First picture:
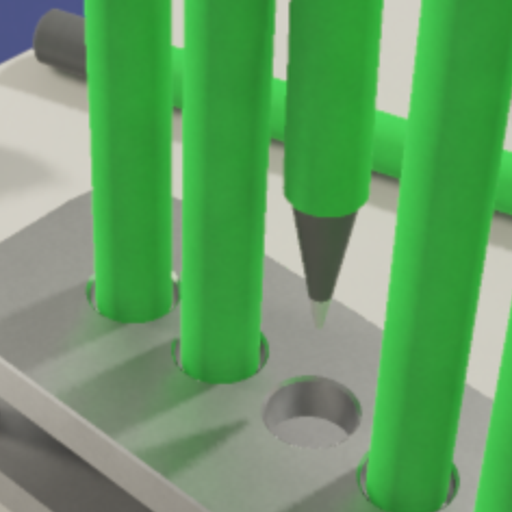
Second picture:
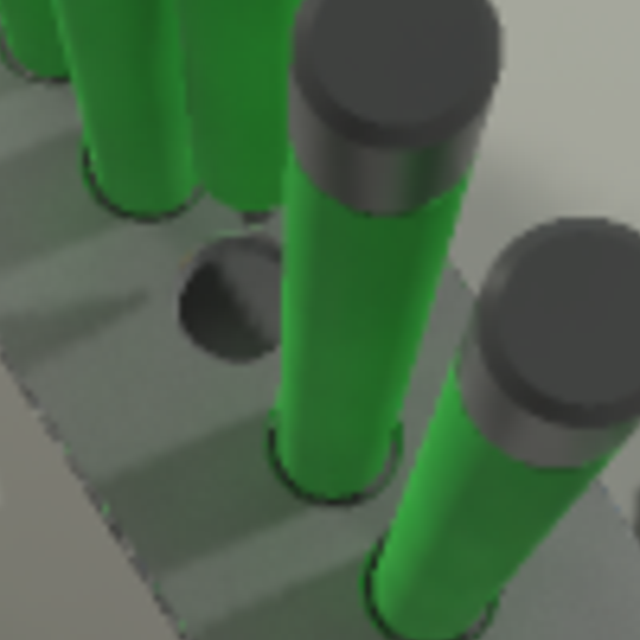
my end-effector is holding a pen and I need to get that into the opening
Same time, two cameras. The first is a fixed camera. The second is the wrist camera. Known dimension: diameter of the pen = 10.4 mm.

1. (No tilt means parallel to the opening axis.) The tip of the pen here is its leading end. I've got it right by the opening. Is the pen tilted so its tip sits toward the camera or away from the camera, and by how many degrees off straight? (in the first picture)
Tip toward the camera, 3°

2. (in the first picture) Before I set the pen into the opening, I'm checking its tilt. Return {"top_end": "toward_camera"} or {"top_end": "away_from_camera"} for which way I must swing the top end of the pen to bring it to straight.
{"top_end": "toward_camera"}

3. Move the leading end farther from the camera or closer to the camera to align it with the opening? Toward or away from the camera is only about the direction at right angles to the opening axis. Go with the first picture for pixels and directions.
closer
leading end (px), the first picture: [318, 326]
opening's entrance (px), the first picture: [311, 411]
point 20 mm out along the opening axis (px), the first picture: [320, 299]
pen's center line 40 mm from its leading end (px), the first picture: [333, 60]
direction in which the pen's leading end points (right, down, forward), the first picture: [-0.07, 0.75, 0.66]
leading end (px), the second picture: [255, 225]
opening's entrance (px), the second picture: [239, 296]
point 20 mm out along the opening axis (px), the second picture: [237, 249]
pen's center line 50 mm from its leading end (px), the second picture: [251, 32]
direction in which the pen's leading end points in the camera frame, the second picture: [0.03, 0.22, 0.97]
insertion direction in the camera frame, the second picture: [0.03, 0.18, 0.98]
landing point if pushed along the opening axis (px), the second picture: [255, 252]
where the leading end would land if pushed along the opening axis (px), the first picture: [313, 386]

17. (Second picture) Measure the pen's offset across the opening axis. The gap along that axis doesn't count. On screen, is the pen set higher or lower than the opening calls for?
higher

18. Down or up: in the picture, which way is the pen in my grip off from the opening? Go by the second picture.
up
